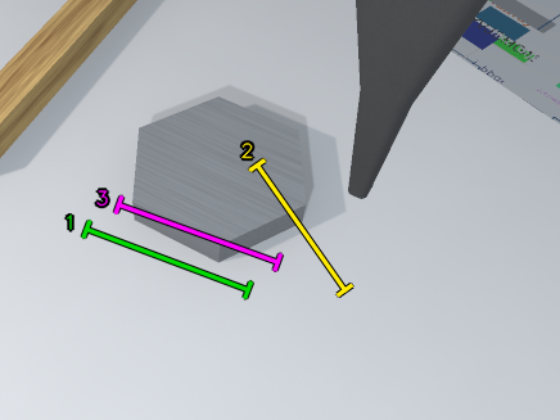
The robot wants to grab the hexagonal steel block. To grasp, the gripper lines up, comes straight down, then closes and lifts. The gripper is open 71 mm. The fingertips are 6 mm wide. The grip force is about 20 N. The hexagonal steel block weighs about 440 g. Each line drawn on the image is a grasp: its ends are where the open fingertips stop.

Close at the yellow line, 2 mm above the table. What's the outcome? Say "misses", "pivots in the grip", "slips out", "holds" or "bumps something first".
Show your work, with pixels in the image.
Open fingertips: (257, 165) and (344, 290)
Way in: a finger hits the hexagonal steel block at (264, 147).
Answer: bumps something first
